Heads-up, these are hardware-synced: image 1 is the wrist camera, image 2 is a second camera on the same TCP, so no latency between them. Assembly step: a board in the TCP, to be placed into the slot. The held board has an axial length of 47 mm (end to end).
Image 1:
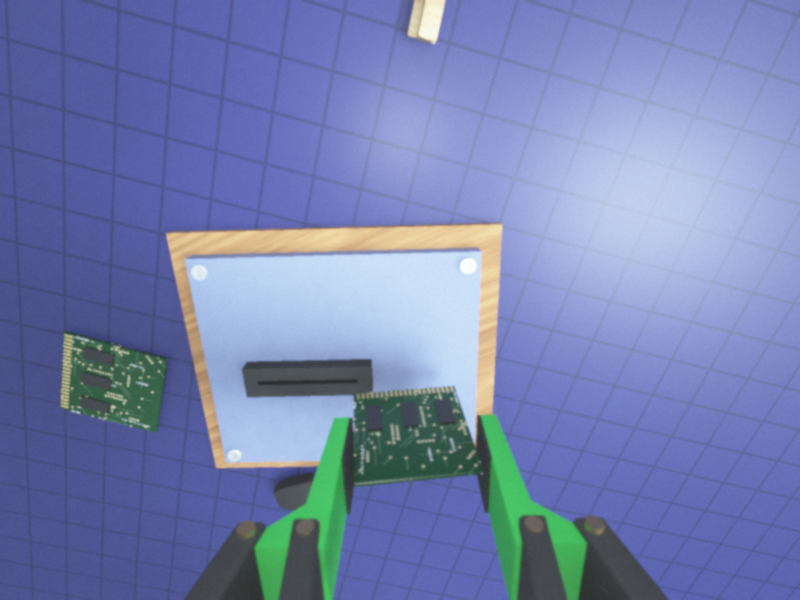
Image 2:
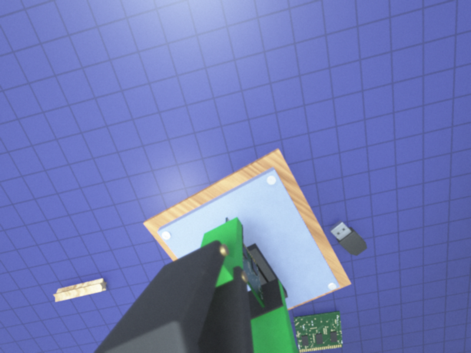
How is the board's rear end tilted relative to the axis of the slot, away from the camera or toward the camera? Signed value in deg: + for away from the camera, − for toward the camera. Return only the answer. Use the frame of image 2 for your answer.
-8
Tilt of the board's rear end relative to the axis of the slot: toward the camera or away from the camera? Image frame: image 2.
Toward
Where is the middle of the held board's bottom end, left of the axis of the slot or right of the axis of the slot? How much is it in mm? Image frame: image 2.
Left, 15.6 mm
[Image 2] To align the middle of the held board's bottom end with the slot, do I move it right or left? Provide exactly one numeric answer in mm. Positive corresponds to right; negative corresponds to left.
15.6
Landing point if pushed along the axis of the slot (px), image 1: (404, 384)
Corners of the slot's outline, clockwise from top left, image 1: (257, 381), (357, 379), (357, 383), (258, 385)
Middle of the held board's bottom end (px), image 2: (241, 240)
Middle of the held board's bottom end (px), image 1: (404, 391)
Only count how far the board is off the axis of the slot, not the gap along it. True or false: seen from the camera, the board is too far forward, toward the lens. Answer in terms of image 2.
True
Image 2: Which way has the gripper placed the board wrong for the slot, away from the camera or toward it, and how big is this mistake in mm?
Toward the camera, 39.5 mm.
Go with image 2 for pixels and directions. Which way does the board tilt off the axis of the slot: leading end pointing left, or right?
Left
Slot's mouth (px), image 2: (264, 277)
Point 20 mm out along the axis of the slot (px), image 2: (267, 296)
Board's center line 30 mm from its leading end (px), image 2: (243, 262)
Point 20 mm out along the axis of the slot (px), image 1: (297, 408)
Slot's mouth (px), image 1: (307, 382)
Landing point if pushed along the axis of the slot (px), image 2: (241, 237)
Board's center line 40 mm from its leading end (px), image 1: (416, 462)
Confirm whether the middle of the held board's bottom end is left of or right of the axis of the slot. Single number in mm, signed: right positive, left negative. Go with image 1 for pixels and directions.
41.8
